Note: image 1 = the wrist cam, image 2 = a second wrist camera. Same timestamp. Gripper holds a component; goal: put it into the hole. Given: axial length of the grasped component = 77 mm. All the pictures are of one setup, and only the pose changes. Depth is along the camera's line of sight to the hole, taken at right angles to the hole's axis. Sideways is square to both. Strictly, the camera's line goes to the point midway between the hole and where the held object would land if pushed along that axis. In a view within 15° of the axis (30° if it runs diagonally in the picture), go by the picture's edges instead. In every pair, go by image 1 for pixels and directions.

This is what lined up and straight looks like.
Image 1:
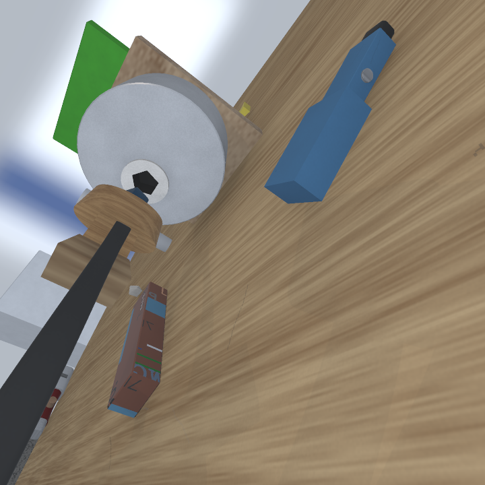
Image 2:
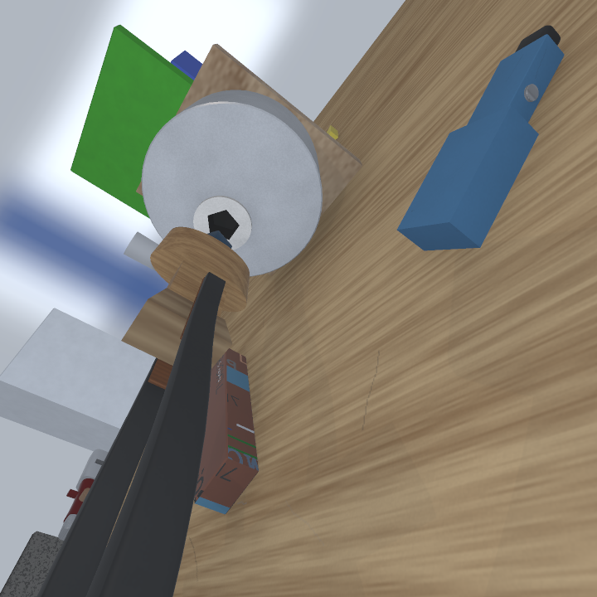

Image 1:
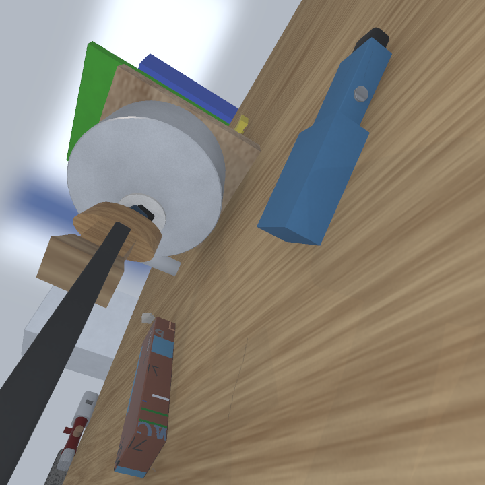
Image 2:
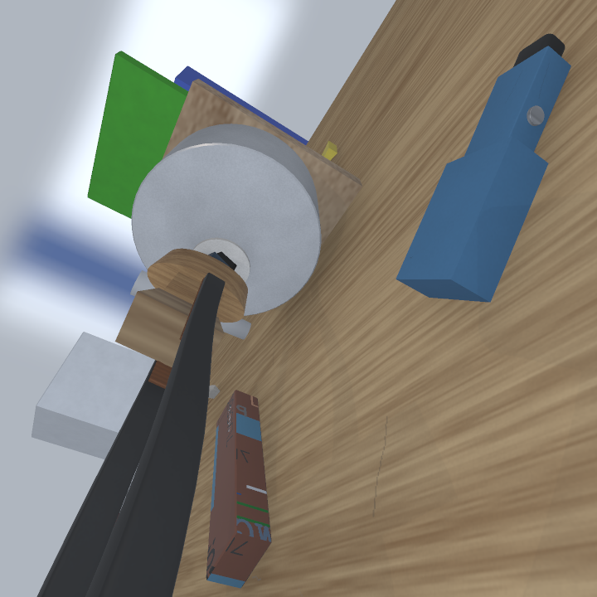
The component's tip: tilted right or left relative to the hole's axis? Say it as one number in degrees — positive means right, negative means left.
6
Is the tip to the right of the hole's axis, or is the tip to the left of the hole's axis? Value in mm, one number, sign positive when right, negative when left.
-2.9
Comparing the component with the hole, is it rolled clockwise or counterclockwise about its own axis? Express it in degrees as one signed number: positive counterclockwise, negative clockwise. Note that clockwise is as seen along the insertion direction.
1
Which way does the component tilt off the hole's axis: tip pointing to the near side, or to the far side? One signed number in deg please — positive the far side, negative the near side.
9
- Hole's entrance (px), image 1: (140,216)
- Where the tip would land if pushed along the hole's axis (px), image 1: (136,214)
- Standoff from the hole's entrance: 1.4 mm

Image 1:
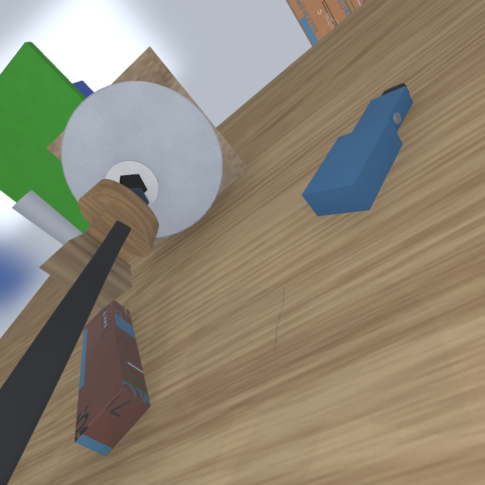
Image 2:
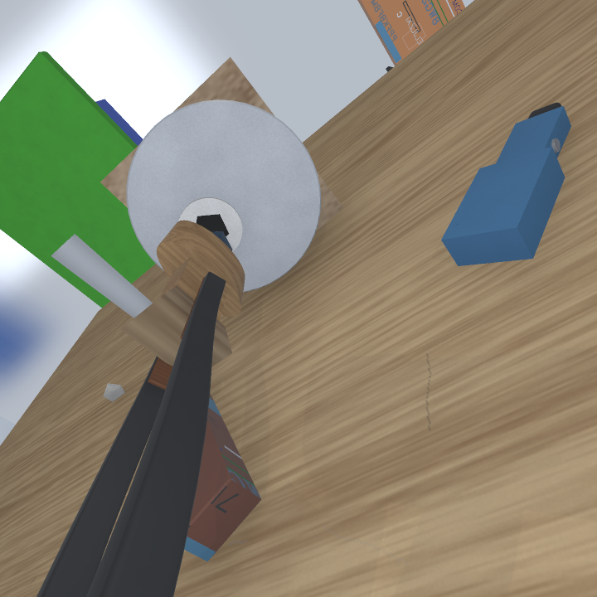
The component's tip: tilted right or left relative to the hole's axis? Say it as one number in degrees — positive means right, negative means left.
5
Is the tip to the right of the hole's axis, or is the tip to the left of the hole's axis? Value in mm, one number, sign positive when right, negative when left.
4.5
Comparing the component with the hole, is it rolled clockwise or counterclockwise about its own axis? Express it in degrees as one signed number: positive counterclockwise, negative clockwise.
1
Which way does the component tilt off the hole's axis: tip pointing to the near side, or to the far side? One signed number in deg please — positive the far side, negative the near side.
-13
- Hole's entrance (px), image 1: (132,186)
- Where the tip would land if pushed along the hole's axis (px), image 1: (137,194)
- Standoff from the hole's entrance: 3.6 mm
